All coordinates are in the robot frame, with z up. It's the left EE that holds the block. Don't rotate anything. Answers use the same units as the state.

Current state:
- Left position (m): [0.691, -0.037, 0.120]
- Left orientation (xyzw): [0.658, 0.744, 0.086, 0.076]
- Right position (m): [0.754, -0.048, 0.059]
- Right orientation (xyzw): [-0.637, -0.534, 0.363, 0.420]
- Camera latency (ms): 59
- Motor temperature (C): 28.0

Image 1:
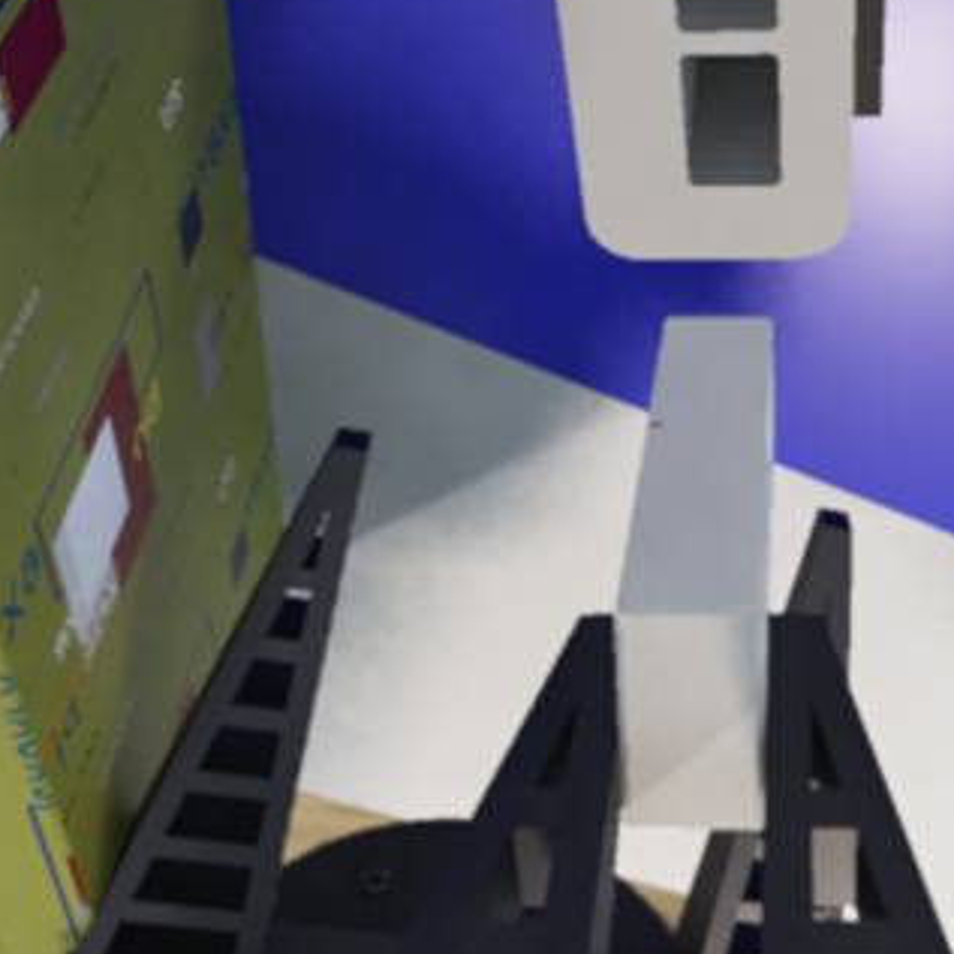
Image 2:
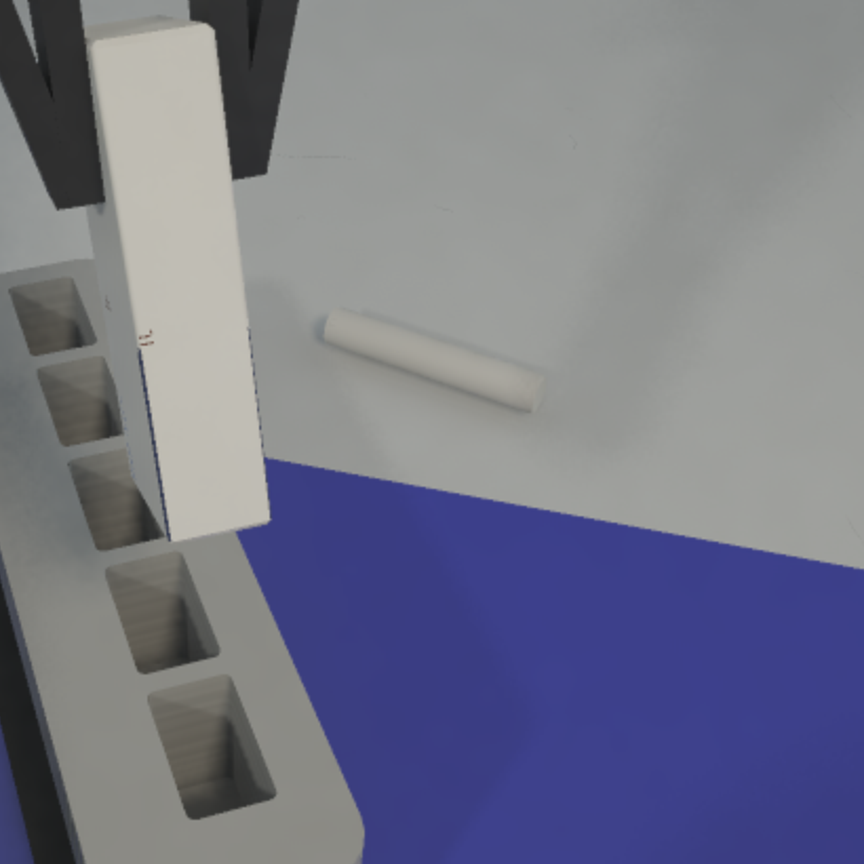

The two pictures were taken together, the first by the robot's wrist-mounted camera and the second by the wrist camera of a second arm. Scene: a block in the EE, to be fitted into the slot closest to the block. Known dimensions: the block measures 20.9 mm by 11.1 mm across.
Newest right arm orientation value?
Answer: [-0.637, -0.534, 0.363, 0.420]
